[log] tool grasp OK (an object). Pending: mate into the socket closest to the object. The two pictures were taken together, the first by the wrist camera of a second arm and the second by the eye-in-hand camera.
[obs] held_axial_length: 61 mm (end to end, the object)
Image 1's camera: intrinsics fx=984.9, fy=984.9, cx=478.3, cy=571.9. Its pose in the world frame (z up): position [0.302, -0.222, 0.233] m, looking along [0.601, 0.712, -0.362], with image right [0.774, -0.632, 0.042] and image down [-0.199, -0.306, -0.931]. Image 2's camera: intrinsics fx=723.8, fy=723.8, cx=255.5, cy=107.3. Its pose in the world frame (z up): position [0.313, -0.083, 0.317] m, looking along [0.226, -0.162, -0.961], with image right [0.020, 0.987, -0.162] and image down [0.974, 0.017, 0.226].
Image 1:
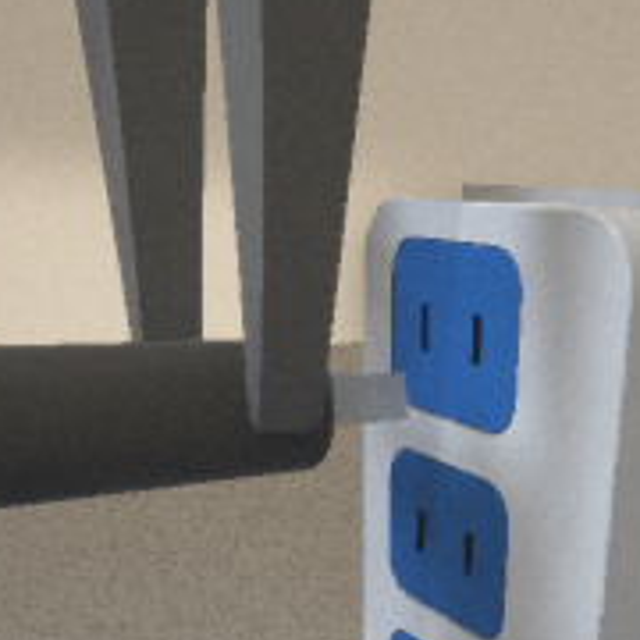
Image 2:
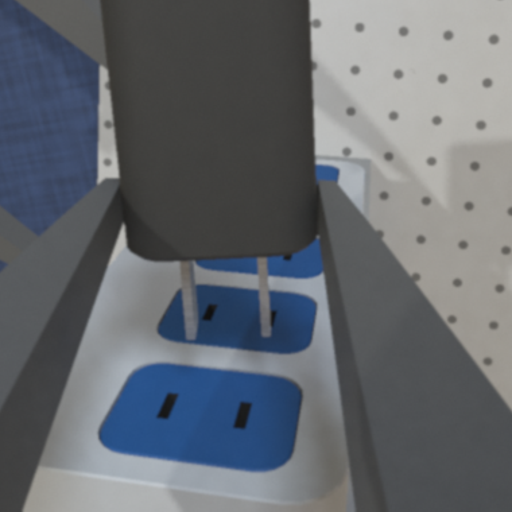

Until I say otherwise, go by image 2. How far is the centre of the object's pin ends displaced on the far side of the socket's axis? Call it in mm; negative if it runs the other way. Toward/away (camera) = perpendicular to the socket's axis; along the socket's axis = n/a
8

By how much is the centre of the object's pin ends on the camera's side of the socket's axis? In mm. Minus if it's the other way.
-8

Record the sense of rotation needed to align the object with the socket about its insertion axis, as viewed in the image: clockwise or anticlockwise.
clockwise

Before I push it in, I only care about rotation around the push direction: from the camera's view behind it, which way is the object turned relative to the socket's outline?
Counterclockwise

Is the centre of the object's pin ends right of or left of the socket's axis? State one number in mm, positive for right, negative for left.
4

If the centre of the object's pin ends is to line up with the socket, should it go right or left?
left

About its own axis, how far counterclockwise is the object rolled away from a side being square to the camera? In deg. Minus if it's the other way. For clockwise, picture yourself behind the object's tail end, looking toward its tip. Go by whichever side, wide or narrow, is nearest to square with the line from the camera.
-4

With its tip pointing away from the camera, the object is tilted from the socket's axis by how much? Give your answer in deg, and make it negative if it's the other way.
1

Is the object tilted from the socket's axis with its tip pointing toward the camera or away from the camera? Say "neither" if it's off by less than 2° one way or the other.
neither

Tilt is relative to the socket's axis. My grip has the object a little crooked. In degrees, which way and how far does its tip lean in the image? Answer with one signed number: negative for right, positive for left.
-4°

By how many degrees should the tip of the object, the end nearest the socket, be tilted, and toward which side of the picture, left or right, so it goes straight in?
4° to the left
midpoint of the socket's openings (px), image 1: (450, 333)
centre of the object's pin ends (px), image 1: (378, 395)
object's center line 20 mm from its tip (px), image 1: (249, 404)
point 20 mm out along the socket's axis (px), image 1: (323, 341)
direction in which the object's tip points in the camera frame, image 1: [0.75, -0.17, 0.63]
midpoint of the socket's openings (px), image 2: (205, 410)
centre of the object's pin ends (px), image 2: (229, 329)
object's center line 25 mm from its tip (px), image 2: (219, 193)
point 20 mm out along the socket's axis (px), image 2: (205, 300)
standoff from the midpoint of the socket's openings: 10 mm
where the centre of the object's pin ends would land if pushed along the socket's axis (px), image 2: (228, 382)
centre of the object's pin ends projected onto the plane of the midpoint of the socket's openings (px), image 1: (439, 389)

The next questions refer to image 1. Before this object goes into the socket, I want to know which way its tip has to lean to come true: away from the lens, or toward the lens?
Toward the lens

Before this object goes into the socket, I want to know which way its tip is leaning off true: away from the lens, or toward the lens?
Away from the lens
